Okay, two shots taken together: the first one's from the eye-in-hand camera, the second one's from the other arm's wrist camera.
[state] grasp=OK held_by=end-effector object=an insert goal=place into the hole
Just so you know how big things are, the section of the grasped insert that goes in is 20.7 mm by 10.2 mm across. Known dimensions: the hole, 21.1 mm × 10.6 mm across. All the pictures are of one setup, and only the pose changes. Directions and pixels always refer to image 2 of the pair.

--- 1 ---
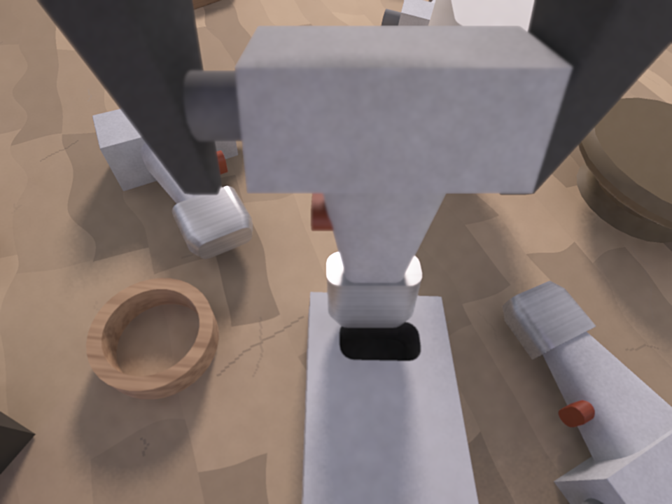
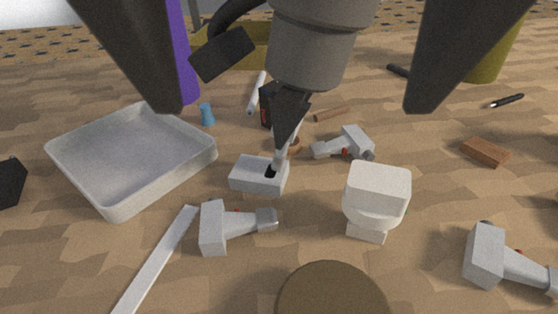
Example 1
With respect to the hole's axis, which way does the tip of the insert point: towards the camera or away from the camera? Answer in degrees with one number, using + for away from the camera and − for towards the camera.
-2
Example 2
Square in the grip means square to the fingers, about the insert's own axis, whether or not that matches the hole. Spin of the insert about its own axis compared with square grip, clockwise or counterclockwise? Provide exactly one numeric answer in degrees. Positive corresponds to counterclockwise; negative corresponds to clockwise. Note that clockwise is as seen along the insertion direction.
0
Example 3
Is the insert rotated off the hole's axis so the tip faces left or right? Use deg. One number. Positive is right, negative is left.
-13
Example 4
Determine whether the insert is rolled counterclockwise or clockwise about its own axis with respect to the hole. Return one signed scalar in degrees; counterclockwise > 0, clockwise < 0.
-1
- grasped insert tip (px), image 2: (277, 165)
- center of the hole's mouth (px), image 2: (271, 170)
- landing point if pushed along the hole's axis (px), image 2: (277, 169)

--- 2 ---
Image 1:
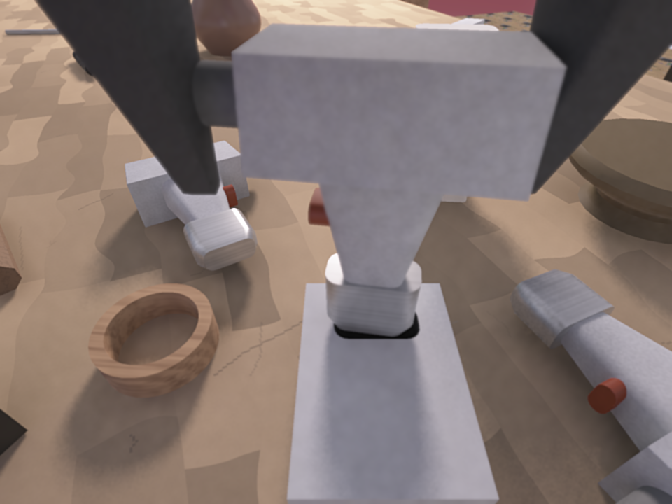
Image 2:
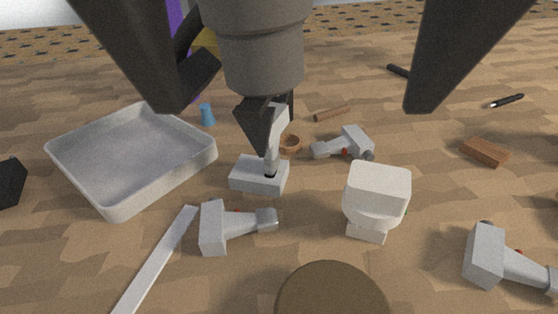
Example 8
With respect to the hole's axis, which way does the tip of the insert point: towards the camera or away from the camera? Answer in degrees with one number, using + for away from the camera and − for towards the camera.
0
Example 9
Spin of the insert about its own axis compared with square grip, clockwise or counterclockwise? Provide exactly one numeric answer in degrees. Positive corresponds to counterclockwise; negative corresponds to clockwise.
-9
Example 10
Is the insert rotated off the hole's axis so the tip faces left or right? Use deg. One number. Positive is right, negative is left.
0
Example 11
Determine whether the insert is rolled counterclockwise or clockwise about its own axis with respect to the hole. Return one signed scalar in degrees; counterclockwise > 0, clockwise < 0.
-9
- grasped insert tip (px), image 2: (272, 169)
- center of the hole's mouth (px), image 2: (271, 170)
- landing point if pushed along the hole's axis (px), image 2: (272, 169)

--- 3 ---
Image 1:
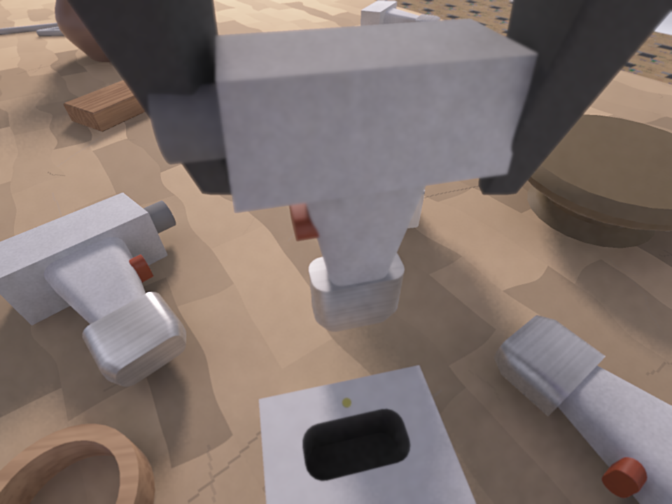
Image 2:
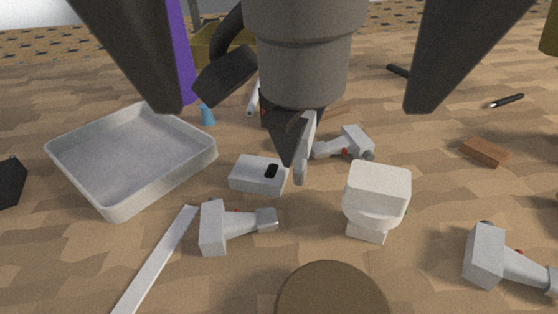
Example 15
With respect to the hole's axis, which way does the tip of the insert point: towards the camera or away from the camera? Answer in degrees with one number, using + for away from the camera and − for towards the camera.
0
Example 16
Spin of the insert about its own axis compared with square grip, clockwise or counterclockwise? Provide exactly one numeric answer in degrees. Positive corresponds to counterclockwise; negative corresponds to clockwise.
14
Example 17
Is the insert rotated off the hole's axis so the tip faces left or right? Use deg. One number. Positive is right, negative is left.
0
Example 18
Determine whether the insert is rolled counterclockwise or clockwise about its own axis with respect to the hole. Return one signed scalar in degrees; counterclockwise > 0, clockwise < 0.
1
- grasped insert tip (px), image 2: (299, 179)
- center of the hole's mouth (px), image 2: (271, 170)
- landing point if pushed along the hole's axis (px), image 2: (299, 180)

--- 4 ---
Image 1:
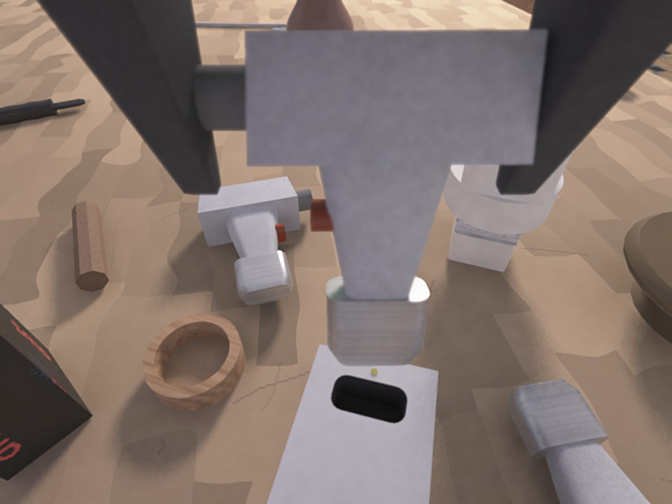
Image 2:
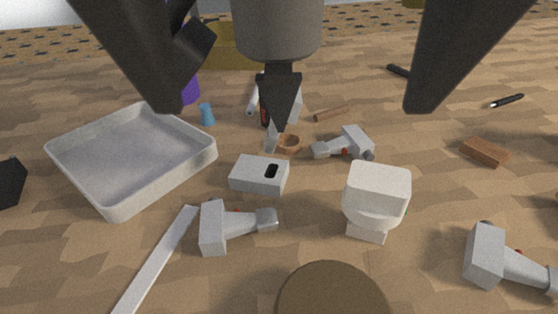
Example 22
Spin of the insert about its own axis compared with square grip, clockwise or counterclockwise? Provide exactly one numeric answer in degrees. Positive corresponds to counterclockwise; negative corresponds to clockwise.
1
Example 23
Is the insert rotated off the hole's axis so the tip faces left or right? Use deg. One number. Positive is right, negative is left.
-19
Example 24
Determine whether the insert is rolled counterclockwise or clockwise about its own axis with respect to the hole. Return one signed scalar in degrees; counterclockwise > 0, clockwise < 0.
15
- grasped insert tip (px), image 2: (267, 148)
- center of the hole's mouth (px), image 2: (271, 170)
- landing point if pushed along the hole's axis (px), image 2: (269, 170)

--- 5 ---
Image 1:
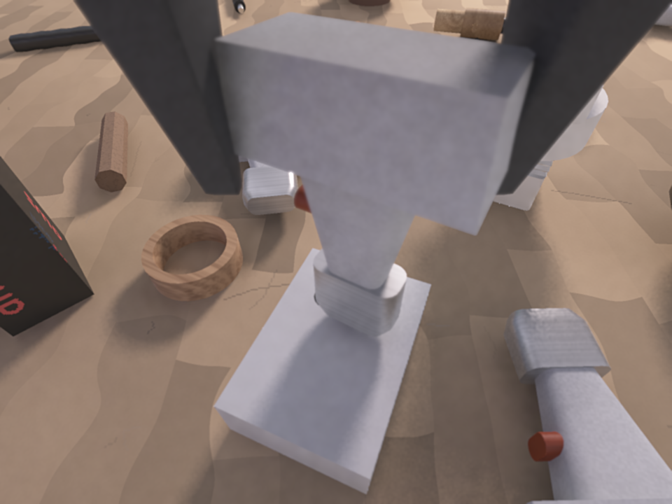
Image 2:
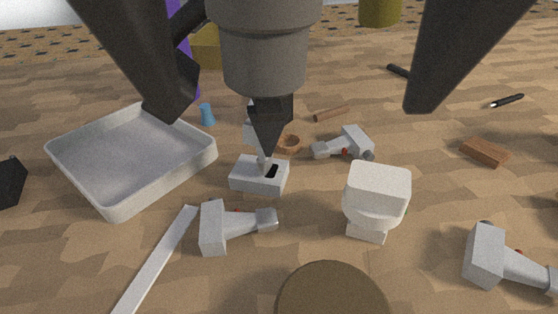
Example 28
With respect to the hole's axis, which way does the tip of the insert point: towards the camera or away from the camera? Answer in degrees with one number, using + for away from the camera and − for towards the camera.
0
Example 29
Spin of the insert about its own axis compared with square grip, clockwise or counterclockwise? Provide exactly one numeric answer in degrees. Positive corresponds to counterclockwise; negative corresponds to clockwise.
-30
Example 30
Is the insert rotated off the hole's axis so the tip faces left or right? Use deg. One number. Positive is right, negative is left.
-4
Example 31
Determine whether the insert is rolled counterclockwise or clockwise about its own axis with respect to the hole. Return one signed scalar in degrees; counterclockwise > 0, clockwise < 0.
-7
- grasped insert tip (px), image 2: (264, 169)
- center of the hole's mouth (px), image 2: (271, 170)
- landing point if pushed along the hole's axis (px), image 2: (265, 171)

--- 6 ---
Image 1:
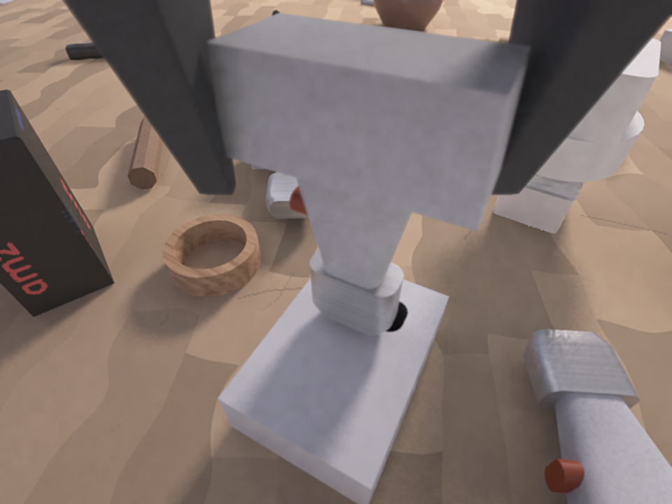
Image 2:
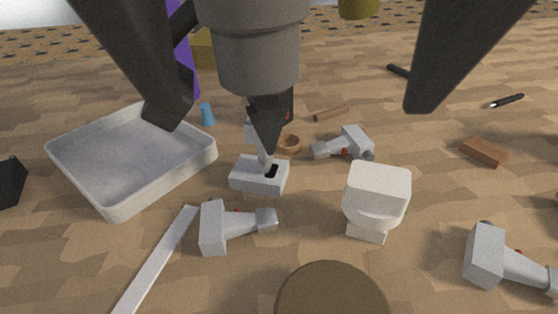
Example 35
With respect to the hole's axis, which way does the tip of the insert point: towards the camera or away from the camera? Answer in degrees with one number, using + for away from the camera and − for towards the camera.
0
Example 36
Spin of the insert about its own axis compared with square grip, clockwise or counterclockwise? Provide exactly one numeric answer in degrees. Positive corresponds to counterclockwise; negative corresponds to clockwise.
-27
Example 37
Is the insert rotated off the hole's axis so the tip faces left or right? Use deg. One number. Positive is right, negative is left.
0
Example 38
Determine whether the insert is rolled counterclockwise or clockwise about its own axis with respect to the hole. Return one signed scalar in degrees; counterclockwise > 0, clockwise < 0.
1
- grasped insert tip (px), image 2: (266, 167)
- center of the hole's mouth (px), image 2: (271, 170)
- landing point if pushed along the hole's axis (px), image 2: (266, 168)
